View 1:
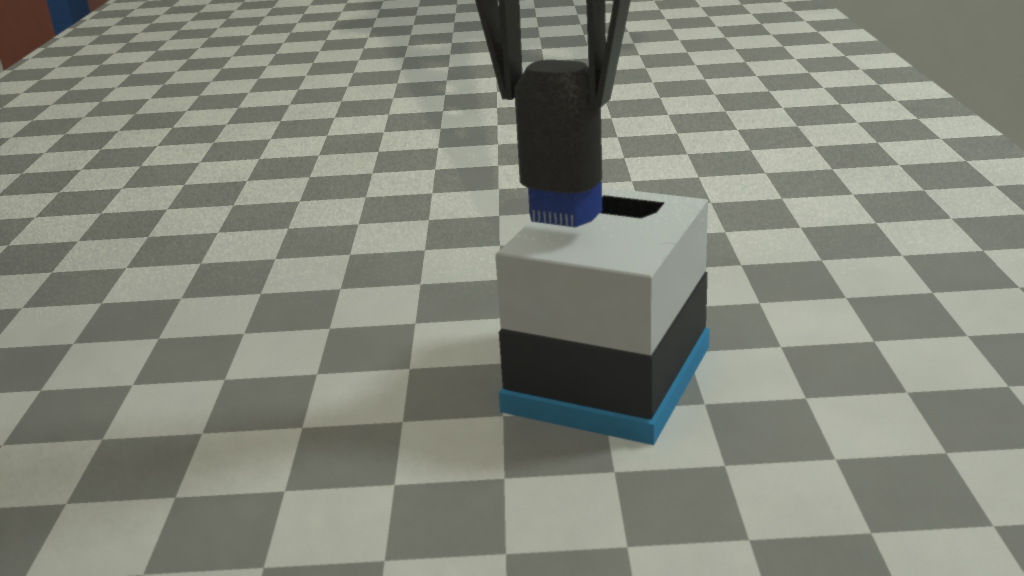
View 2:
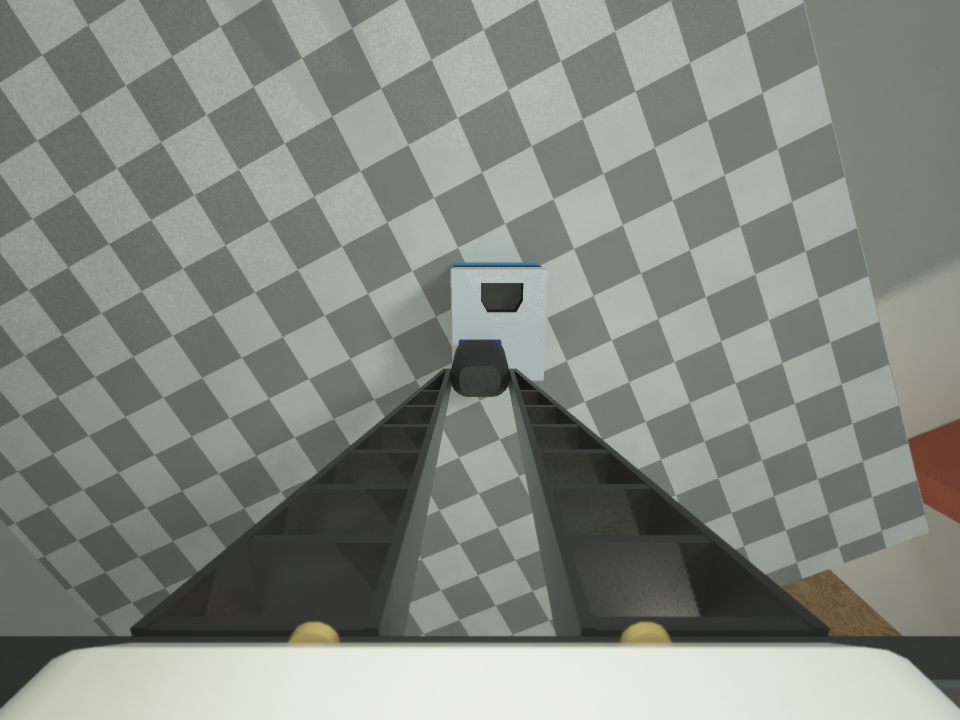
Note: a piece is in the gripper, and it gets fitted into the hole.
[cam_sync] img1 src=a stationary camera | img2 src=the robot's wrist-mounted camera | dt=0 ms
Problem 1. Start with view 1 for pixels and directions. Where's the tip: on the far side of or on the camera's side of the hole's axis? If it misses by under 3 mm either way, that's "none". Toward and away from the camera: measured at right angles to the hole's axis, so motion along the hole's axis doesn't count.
camera's side

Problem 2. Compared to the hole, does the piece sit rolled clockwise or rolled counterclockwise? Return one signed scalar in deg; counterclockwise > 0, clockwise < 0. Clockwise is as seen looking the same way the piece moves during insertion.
0
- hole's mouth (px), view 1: x=626, y=207
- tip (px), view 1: x=562, y=215
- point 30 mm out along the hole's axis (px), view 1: x=625, y=116
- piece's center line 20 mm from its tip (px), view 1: x=559, y=152
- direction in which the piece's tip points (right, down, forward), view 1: [0.06, 0.89, 0.46]
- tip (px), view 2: x=480, y=352
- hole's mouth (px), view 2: x=502, y=297
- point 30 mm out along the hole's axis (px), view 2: x=505, y=305
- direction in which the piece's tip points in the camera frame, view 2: [0.00, -0.26, 0.97]
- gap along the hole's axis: 6.6 mm
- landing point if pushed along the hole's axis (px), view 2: x=480, y=349
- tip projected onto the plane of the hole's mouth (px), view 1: x=562, y=235

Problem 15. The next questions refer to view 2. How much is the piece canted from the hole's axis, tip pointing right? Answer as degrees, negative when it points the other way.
0
